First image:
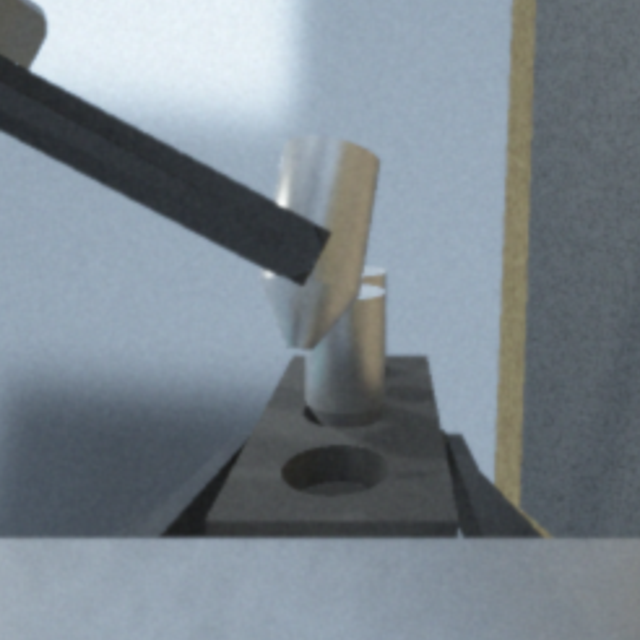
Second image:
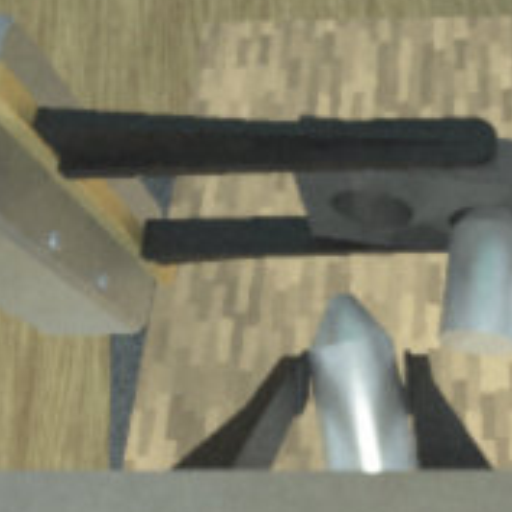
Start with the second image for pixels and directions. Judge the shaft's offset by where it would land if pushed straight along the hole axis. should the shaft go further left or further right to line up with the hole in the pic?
further right
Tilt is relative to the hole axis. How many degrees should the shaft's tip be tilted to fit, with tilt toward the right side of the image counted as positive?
21°
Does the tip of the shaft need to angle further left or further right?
Further right
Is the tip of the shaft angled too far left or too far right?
Too far left
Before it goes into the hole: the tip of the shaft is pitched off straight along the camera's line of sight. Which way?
Toward the lens
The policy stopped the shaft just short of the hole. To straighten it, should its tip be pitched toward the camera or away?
Its tip should be pitched away from the camera.
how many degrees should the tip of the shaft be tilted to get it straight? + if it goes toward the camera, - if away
-6°
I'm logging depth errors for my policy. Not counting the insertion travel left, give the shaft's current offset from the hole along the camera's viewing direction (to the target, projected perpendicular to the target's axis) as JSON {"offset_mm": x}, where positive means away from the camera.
{"offset_mm": -7.1}
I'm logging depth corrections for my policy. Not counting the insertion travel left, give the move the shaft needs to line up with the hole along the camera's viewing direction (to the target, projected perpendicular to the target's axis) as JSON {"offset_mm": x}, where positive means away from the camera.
{"offset_mm": 7.1}
